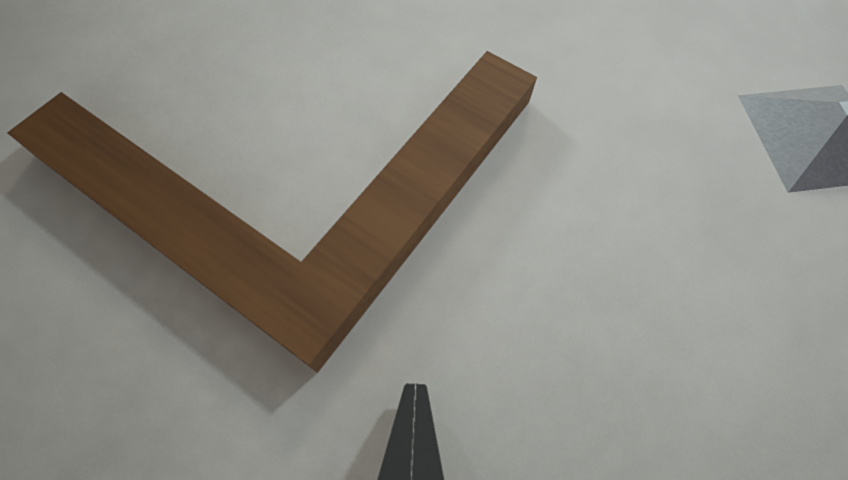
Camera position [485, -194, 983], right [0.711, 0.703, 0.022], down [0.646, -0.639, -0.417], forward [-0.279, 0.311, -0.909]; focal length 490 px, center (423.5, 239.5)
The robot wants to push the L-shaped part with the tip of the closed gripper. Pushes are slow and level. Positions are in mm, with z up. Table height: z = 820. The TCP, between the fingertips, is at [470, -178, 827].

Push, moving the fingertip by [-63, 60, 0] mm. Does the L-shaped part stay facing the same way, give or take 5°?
No.
